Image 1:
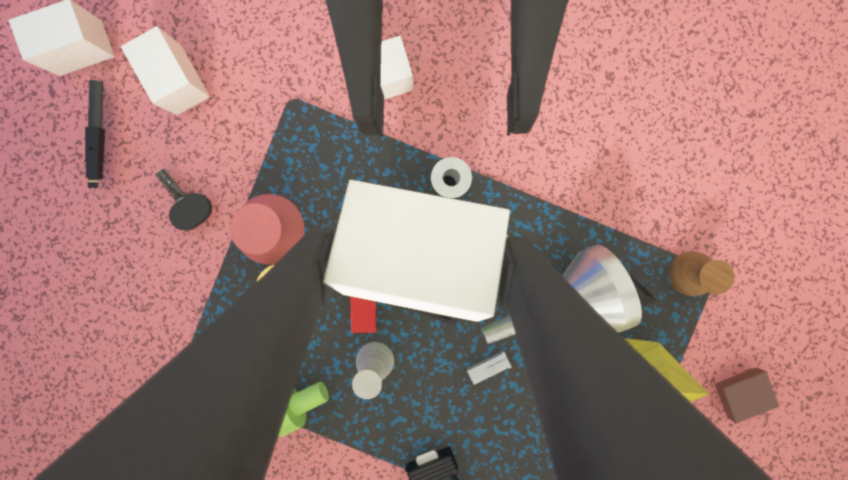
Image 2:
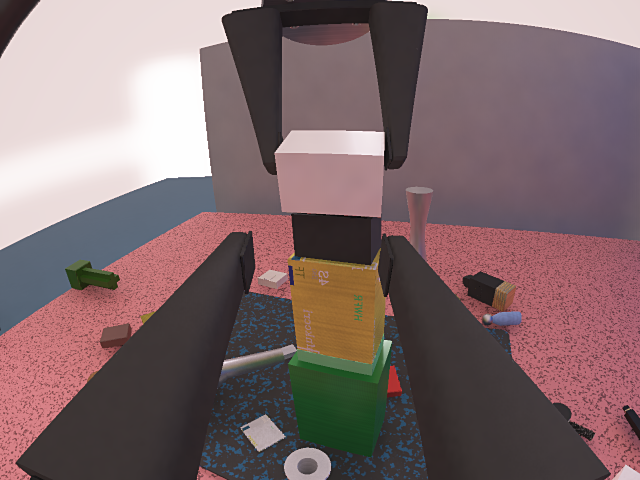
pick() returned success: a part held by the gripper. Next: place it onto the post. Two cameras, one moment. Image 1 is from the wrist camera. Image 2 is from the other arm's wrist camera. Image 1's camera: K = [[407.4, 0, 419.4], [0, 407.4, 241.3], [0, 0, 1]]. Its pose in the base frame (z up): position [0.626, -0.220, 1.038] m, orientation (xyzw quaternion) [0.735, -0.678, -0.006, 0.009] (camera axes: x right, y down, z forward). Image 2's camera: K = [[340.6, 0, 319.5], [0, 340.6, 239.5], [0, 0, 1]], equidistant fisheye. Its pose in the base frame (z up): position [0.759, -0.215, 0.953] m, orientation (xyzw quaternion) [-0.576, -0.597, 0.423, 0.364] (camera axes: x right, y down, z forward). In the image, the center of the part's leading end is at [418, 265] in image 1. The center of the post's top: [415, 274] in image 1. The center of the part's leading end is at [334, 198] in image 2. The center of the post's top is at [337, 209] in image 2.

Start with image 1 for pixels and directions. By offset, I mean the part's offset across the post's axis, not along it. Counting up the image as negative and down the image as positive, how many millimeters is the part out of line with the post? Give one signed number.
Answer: -3.5 mm
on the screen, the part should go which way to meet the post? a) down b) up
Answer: a
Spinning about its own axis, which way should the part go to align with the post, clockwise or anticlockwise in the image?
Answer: It should go clockwise.
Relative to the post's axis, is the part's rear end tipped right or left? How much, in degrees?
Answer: 0 degrees
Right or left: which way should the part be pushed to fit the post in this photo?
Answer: It should be pushed to the left.
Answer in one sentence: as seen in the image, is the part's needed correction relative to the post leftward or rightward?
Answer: Its needed correction is leftward.
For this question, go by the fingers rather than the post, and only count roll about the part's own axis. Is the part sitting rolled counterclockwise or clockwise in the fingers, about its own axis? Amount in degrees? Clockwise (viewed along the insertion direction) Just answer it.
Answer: Clockwise, 10 degrees
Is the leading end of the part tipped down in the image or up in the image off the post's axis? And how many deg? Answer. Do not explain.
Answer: Down, 15 degrees
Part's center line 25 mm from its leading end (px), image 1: [418, 246]
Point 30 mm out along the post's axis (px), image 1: [414, 287]
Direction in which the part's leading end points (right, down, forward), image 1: [0.00, 0.23, 0.97]
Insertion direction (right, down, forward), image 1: [0.00, -0.02, 1.00]
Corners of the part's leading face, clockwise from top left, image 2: [296, 182], [382, 186], [380, 217], [282, 212]
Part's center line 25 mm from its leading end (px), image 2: [333, 144]
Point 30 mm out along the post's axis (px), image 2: [334, 142]
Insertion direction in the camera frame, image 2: [0.05, 0.92, 0.38]
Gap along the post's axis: 6.0 mm
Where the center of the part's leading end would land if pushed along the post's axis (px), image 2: [335, 211]
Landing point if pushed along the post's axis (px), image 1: [418, 263]
